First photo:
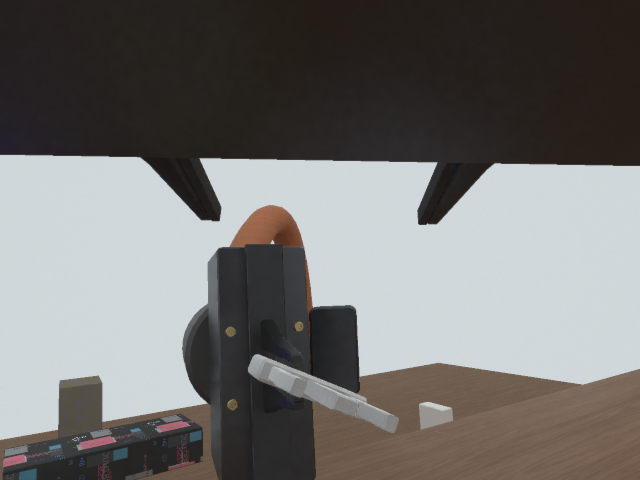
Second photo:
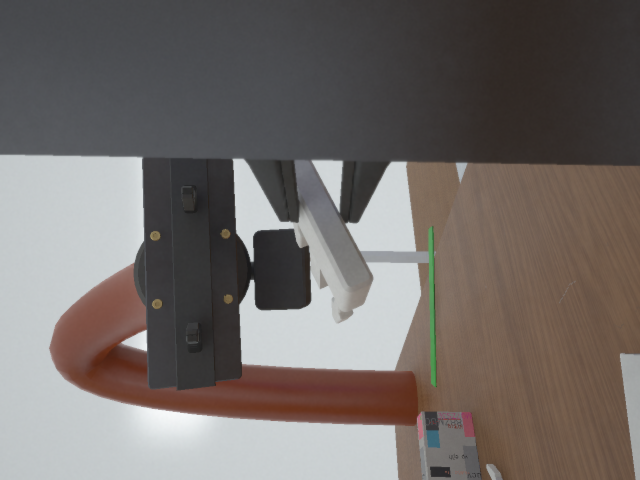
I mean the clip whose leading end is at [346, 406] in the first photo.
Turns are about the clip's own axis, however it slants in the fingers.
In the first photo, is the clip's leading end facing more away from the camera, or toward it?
Toward
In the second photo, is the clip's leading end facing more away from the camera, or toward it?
Away
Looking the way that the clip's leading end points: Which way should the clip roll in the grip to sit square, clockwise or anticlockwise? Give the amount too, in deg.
26° clockwise
